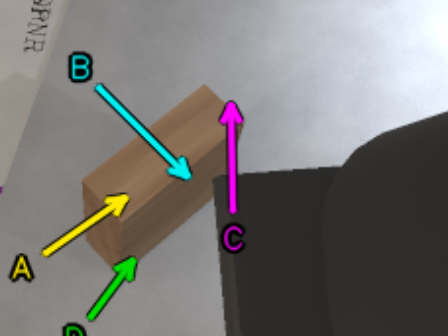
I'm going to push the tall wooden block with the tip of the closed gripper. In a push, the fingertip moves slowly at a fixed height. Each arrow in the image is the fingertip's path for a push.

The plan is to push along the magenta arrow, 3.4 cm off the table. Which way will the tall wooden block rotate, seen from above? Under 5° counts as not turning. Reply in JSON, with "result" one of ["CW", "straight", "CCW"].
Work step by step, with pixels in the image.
The push goes from [232, 210] to [231, 105].
In the image, it goes mostly up.
The center of mass is at [159, 185].
The push's line passes right of the center of mass.
Pushing up, right of the center of mass, turns it counterclockwise.
Answer: {"result": "CCW"}
